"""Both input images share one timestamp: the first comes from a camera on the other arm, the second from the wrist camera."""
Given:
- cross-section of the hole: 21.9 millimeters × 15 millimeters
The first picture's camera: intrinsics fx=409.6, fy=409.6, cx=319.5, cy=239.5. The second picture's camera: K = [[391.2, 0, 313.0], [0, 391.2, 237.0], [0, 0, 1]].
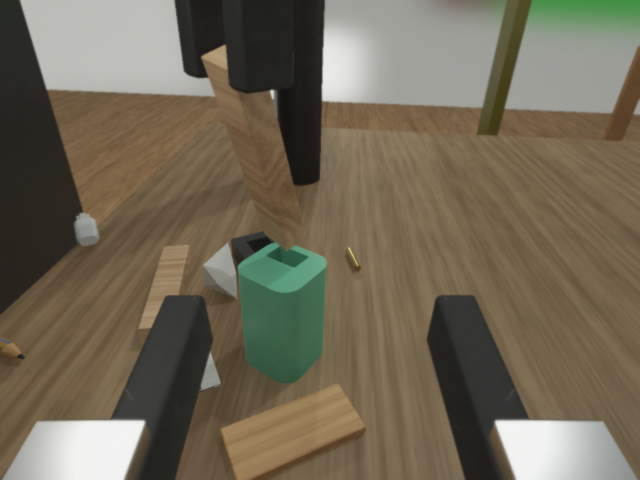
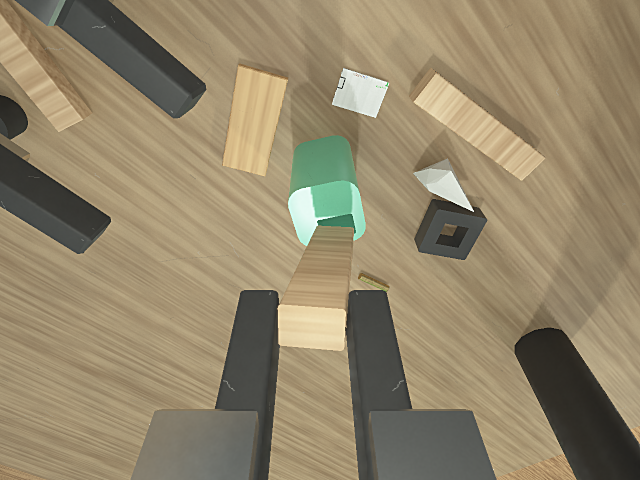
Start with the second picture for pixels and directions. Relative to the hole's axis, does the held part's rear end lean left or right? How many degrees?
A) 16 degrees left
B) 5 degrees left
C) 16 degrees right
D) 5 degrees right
B
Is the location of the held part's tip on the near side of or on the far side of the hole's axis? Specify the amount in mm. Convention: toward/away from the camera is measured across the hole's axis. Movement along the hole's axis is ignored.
near side, 3.5 mm
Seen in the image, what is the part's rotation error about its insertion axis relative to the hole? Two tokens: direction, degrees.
clockwise 13
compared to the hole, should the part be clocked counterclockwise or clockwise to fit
counterclockwise
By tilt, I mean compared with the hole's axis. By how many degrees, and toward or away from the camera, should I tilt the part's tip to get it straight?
20 degrees, toward the camera.
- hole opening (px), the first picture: (287, 256)
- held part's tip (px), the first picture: (284, 234)
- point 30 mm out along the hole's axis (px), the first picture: (286, 211)
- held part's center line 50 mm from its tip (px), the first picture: (264, 165)
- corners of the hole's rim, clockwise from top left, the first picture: (265, 255), (281, 245), (309, 256), (294, 268)
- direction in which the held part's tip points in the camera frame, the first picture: [0.13, 0.65, 0.75]
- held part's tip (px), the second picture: (334, 238)
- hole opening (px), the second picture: (336, 227)
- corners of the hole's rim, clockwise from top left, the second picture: (316, 220), (352, 213), (356, 233), (322, 240)
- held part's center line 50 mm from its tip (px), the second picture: (326, 269)
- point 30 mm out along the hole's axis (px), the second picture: (339, 257)
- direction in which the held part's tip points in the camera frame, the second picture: [0.12, -0.27, 0.95]
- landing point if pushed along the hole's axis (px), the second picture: (333, 222)
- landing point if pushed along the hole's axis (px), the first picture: (285, 259)
